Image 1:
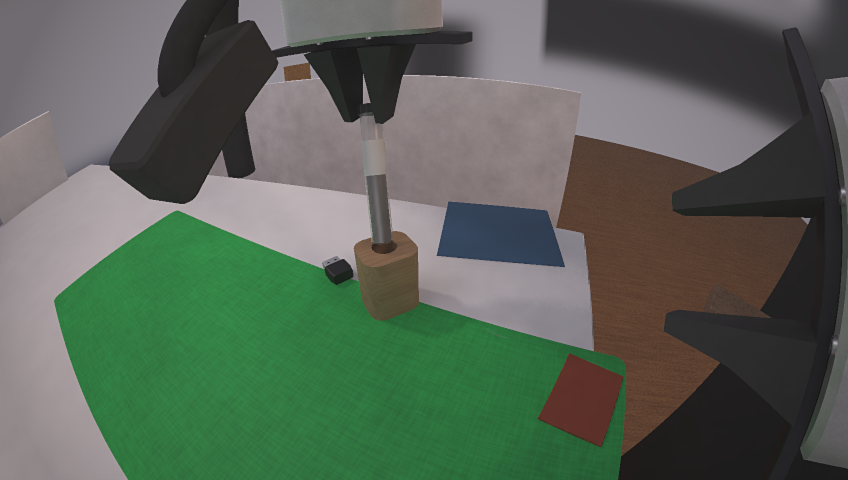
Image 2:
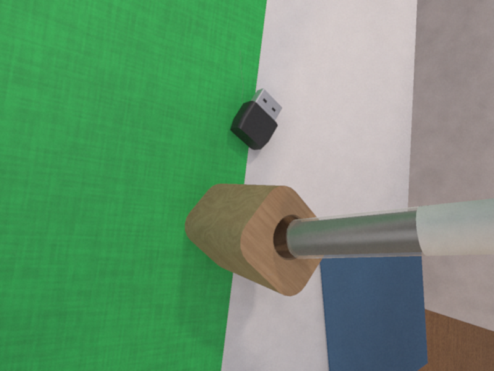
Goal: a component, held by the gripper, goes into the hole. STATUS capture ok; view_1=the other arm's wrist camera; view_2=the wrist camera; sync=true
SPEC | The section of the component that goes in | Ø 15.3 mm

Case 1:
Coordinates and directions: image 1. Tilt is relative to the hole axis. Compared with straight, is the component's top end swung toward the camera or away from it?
The top end is swung away from the camera.
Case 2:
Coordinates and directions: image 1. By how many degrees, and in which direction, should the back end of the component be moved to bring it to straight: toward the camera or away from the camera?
20°, toward the camera
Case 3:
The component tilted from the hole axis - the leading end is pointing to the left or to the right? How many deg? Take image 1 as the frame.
1° right
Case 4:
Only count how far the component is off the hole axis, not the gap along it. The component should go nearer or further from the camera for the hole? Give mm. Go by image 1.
Further, 1.4 mm.
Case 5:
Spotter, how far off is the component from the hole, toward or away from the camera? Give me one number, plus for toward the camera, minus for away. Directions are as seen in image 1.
+1.4 mm
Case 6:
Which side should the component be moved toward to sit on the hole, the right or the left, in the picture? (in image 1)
right
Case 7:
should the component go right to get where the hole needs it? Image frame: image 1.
yes
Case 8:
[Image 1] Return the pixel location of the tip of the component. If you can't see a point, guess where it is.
x=382, y=241
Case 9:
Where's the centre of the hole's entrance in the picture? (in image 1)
x=384, y=246
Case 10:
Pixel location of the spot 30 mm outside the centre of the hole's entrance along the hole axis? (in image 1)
x=381, y=208
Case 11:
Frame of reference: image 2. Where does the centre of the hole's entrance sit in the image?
x=291, y=237
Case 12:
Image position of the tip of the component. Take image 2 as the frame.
x=295, y=239
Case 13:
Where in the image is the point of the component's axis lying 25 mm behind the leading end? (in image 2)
x=356, y=235
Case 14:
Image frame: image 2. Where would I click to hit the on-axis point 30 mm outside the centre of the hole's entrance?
x=349, y=250
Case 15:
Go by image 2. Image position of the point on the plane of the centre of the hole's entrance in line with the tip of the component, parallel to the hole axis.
x=287, y=237
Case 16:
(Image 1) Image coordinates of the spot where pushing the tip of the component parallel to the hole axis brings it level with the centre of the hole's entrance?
x=383, y=247
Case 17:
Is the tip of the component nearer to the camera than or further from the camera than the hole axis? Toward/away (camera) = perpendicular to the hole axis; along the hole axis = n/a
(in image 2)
nearer
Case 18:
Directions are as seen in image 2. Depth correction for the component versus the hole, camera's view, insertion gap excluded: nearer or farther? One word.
farther
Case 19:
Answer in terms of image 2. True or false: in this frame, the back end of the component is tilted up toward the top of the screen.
True
